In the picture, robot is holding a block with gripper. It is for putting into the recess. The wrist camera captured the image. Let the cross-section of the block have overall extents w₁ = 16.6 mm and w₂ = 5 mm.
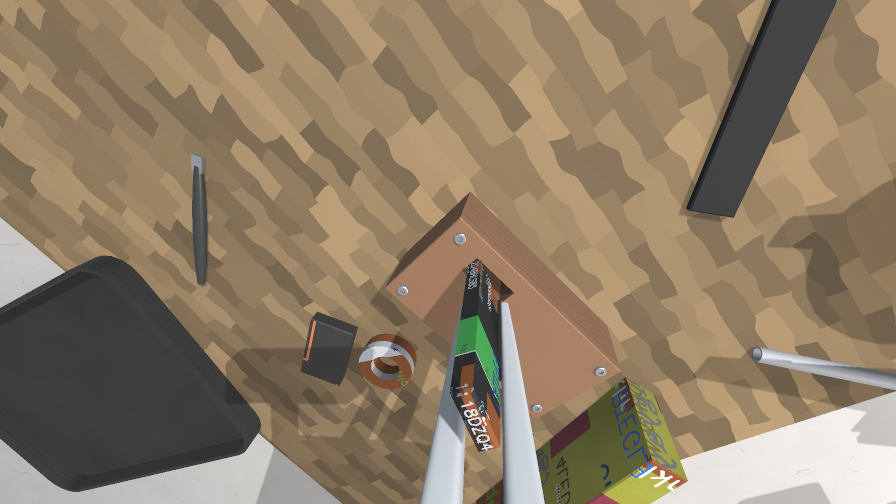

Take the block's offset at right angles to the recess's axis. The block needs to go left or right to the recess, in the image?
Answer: Right

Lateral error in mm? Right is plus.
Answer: -1.9 mm

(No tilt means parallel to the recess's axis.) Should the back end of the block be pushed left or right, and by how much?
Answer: Left, 3°

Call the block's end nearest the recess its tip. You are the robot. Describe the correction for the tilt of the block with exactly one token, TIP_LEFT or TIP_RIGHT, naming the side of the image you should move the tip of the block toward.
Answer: TIP_RIGHT

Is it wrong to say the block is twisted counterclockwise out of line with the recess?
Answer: Yes

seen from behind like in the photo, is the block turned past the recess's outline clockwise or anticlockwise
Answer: clockwise

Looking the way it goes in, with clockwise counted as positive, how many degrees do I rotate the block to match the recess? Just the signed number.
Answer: -24

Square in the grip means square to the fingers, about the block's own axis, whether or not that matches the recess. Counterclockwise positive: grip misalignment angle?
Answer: +19°

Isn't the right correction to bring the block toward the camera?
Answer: No

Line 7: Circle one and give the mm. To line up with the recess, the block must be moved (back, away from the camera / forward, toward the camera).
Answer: Back, away from the camera, 1.4 mm

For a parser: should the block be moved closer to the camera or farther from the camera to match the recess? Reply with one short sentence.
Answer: It should be moved farther from the camera.

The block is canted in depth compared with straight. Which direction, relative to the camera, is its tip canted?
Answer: Away from the camera

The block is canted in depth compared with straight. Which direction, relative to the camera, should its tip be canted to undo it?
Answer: Toward the camera
